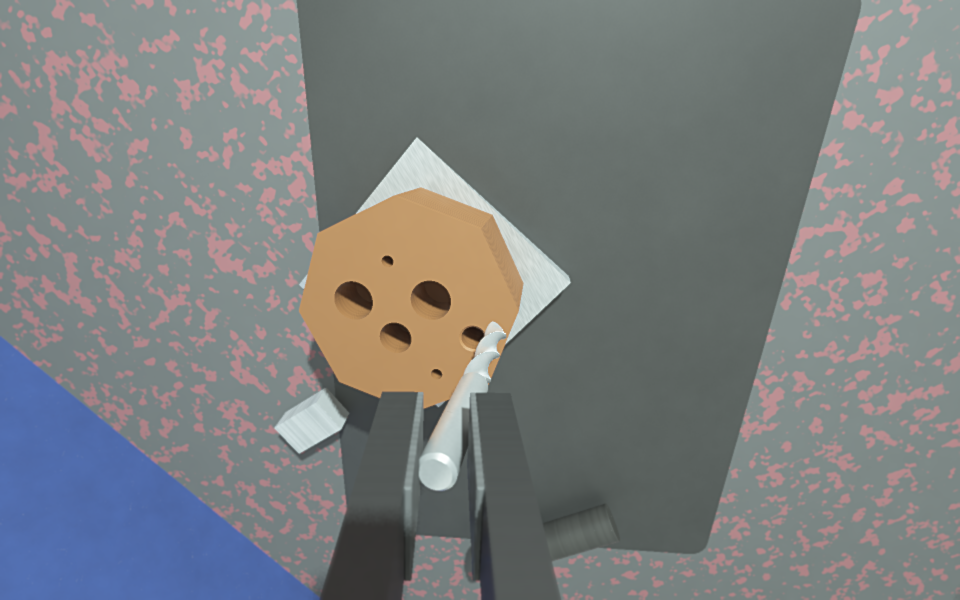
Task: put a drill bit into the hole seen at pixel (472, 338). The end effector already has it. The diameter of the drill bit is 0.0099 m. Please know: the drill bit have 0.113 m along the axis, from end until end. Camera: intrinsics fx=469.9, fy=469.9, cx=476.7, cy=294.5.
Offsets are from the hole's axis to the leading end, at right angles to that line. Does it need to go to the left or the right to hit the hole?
left
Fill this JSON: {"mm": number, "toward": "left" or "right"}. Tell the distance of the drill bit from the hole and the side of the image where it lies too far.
{"mm": 10, "toward": "right"}
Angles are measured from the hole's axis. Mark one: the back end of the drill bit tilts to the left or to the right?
left
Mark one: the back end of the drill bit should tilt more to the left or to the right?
right
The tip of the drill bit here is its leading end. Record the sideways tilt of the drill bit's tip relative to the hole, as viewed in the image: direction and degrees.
Right, 2.8°
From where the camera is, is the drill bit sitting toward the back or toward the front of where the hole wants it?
front
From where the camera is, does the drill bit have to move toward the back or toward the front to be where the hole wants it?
back
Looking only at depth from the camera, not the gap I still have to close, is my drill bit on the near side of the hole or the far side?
It's on the near side.
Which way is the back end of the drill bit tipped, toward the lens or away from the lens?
Toward the lens
